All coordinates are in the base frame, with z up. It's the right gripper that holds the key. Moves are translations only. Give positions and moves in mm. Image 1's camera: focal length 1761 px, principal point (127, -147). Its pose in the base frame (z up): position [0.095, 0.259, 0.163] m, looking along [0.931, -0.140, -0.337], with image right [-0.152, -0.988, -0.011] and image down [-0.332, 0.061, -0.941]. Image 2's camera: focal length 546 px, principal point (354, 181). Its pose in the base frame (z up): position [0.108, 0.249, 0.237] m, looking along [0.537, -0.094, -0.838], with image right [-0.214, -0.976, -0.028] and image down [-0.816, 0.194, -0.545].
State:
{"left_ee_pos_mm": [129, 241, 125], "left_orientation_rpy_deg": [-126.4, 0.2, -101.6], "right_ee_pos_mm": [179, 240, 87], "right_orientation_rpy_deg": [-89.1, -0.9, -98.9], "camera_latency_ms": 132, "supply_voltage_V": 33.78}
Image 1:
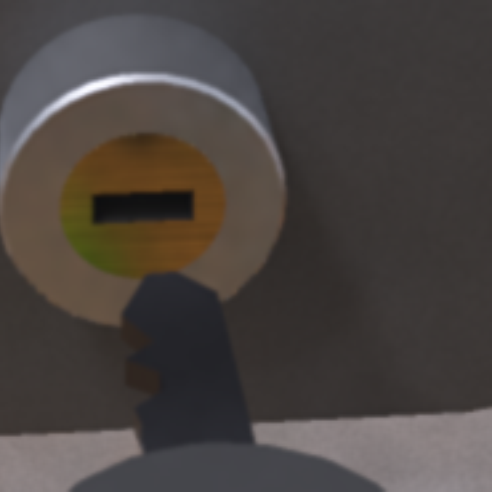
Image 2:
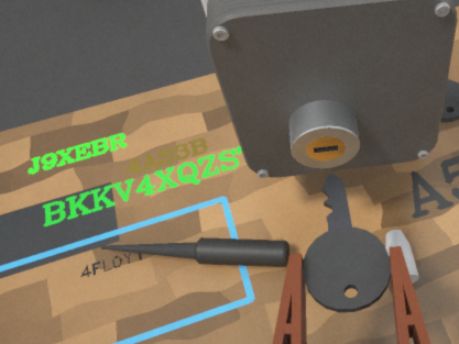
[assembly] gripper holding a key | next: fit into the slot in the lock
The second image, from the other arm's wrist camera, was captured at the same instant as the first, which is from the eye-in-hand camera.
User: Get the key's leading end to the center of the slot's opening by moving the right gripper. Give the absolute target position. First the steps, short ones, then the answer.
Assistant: Now at [179, 240, 87]
Move by [12, 0, 0]
x: 179 + 12 = 191
y: 240 + 0 = 240
z: 87 + 0 = 87
Answer: [191, 240, 87]
